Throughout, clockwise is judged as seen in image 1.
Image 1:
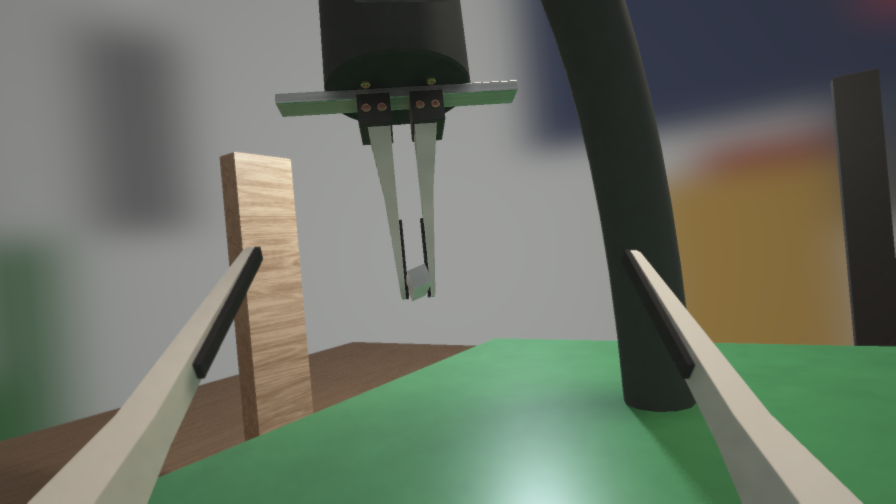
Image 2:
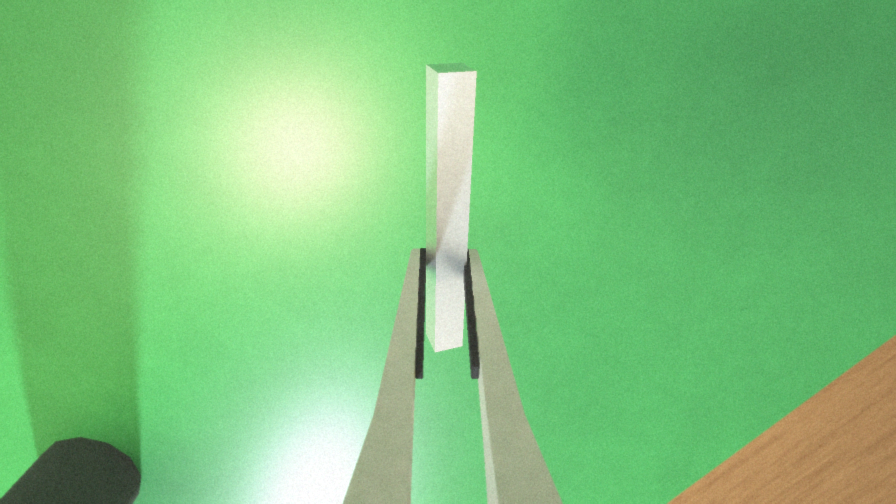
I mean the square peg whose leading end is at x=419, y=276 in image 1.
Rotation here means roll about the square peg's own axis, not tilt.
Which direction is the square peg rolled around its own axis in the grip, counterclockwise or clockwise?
counterclockwise
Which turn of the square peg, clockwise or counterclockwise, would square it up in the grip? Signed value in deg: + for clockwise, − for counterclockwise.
18
